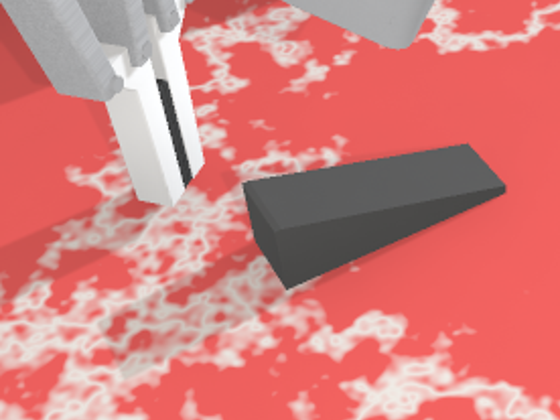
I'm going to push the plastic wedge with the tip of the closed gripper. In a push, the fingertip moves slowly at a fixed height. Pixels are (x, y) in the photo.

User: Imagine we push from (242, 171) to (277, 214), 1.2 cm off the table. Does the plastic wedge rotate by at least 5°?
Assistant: Yes
